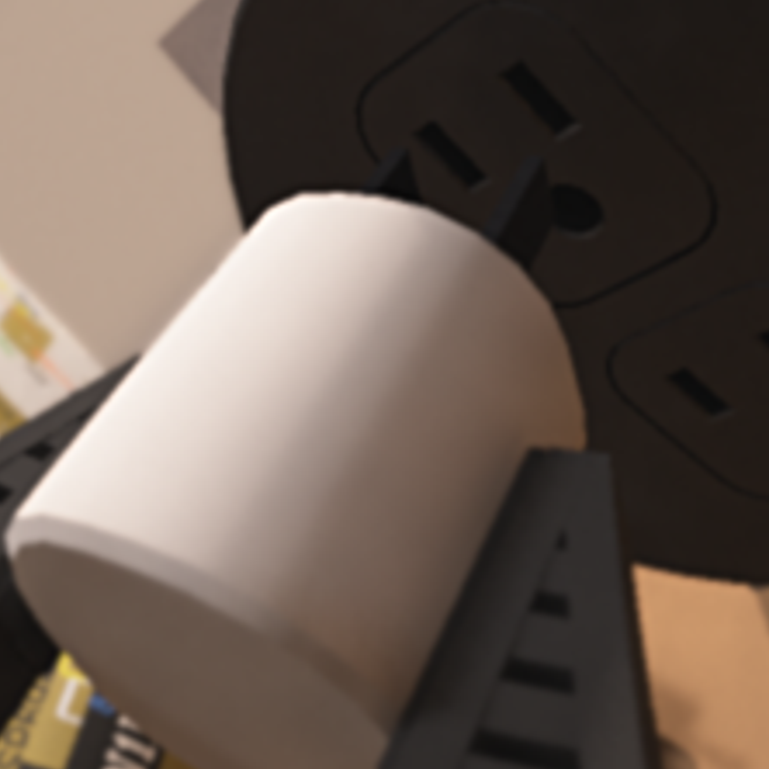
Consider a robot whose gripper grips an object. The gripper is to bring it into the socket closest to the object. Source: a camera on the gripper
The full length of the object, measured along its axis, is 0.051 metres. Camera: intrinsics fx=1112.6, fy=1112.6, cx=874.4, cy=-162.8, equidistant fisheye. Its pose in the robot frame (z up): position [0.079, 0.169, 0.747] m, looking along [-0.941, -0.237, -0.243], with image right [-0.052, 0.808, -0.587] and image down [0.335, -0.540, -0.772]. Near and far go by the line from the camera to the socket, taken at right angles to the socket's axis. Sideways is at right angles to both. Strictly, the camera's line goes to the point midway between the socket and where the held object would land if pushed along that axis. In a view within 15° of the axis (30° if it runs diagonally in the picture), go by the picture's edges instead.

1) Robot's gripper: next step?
Tilt the object's rear end 3° away from the camera, pivoting on its tip. Roll it 33° counterclockwise, as seen from its rear end. Move the object 0.9 mm right. Then push it straight in.

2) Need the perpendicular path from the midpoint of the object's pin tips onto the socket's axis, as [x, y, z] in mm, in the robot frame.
[0.0, 0.6, -0.7]

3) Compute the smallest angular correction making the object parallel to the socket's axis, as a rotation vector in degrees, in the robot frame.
[0, 3, -3]

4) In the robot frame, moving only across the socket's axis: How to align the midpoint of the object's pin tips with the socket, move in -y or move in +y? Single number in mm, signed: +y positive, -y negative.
0.6

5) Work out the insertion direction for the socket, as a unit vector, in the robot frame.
[-1.00, 0.00, 0.00]

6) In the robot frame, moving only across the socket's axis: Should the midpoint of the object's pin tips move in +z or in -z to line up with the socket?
-z
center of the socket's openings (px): (529, 169)
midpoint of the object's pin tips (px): (486, 229)
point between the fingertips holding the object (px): (359, 445)
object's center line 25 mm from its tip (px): (375, 422)
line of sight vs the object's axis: 42°
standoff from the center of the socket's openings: 9.6 mm
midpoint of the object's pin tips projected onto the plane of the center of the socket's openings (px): (520, 166)
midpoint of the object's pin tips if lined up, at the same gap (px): (496, 232)
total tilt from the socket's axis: 4°
